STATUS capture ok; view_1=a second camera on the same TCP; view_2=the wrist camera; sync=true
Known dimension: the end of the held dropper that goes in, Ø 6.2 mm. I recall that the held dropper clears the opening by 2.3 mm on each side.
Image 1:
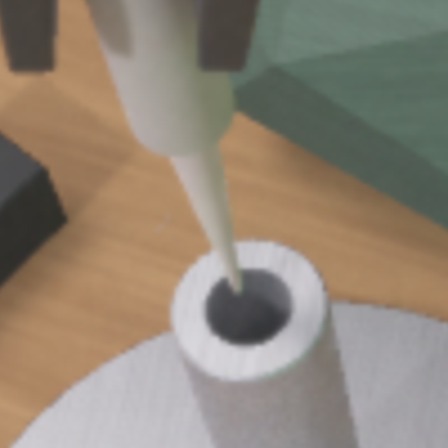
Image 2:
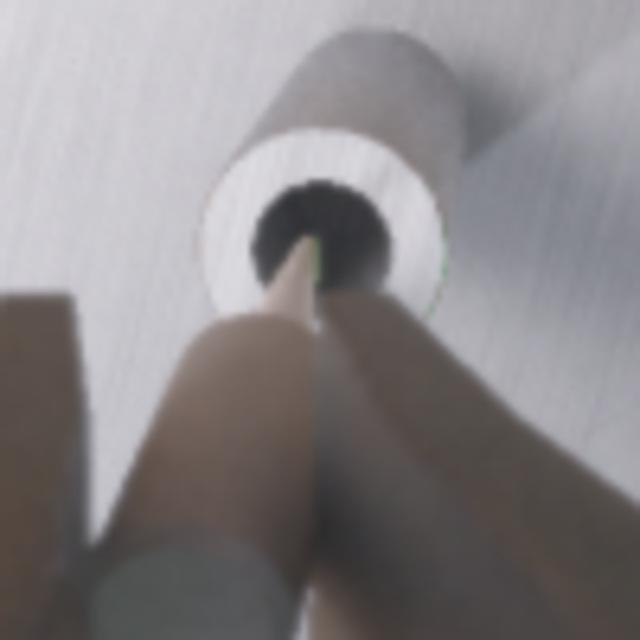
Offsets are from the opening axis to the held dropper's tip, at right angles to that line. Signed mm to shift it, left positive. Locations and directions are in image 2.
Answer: -1 mm
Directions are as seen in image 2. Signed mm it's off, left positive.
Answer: 1 mm
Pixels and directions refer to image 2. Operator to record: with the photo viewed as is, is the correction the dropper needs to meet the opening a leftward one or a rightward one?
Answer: Rightward
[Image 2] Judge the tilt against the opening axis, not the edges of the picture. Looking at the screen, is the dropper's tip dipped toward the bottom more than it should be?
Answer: No
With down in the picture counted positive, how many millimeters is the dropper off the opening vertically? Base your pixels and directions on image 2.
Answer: -1 mm
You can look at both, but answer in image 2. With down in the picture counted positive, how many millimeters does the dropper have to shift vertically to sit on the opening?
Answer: 1 mm
